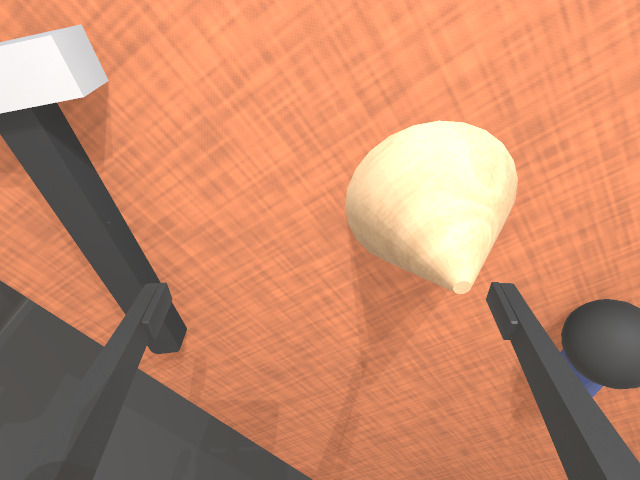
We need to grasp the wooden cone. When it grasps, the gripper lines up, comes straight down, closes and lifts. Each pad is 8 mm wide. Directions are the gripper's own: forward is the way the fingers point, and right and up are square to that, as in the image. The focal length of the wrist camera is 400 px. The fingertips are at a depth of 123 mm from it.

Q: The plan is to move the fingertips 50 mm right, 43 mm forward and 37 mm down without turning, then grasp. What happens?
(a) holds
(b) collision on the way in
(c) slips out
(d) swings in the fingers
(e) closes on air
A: c

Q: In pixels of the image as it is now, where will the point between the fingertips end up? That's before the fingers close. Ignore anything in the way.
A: [438, 280]

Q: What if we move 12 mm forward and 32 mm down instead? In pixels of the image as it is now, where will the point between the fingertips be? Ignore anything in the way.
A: [328, 327]

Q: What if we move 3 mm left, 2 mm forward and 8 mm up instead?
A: [319, 265]

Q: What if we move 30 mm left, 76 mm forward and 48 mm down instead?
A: [271, 254]

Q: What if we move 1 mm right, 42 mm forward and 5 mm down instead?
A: [329, 224]

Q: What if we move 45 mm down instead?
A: [328, 376]

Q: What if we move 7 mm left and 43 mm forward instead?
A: [310, 213]

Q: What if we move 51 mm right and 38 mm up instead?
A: [533, 180]

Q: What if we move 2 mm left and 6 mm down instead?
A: [322, 304]
